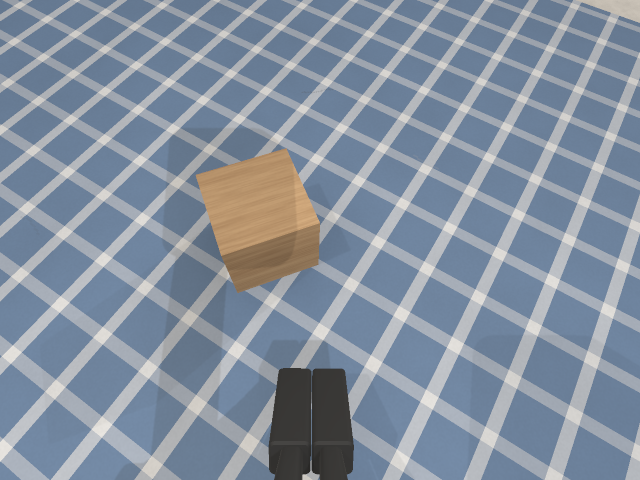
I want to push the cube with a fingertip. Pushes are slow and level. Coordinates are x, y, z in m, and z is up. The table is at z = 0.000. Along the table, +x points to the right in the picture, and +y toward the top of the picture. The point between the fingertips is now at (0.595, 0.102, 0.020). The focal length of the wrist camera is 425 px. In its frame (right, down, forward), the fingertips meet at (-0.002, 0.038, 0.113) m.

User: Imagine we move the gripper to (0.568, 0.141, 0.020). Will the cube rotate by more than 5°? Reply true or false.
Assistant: true

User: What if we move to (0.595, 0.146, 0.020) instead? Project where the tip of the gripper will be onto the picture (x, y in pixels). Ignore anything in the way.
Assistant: (313, 235)

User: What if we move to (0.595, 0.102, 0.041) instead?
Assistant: (311, 365)

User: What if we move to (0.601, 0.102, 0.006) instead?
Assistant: (332, 388)
